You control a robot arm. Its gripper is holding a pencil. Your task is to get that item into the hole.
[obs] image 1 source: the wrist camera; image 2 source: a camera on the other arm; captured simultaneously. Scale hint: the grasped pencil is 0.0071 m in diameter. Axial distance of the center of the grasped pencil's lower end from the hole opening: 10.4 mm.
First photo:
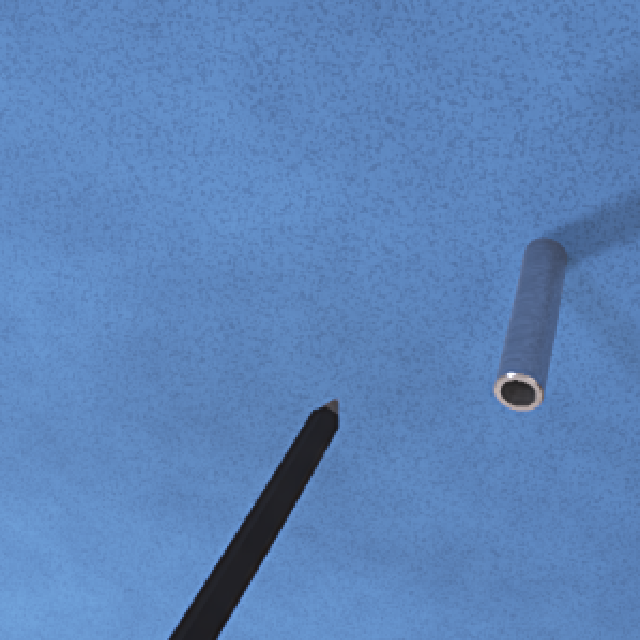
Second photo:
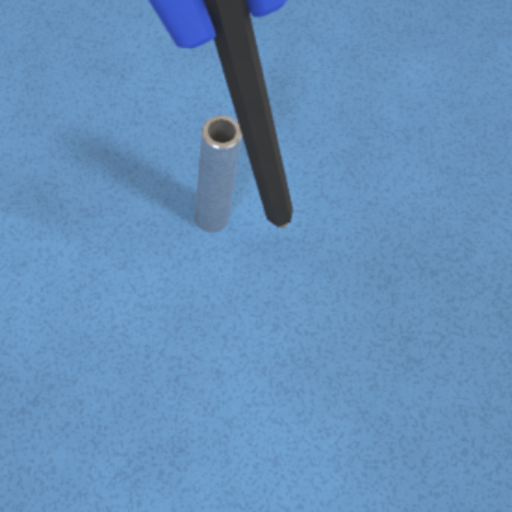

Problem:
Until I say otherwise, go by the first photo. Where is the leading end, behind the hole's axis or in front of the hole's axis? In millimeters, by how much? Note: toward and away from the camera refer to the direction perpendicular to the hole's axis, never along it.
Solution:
9.9 mm behind
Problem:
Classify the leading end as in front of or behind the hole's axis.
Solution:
Behind
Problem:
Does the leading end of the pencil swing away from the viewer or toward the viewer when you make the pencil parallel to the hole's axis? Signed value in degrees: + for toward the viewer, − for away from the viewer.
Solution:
14
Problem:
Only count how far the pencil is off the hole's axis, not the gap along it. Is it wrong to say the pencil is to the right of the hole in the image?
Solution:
Yes
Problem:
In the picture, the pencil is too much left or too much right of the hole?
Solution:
Too much left
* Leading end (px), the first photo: (337, 399)
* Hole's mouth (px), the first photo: (518, 393)
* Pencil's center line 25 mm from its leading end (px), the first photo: (301, 460)
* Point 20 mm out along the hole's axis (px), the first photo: (502, 460)
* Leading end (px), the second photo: (283, 228)
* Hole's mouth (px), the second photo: (221, 131)
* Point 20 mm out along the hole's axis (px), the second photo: (226, 89)
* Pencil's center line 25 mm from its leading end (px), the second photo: (272, 186)
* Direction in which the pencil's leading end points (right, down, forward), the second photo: [0.22, 0.41, 0.88]
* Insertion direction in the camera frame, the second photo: [-0.01, 0.49, 0.87]
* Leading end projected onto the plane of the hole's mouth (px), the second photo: (278, 246)
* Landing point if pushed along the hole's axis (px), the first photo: (350, 368)
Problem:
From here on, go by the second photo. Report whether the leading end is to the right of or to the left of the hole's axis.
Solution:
Right
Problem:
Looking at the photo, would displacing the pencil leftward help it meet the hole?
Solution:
Yes
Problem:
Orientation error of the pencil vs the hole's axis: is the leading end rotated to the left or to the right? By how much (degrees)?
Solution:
12° right
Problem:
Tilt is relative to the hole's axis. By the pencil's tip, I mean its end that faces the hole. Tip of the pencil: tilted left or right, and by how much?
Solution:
Right by 12°
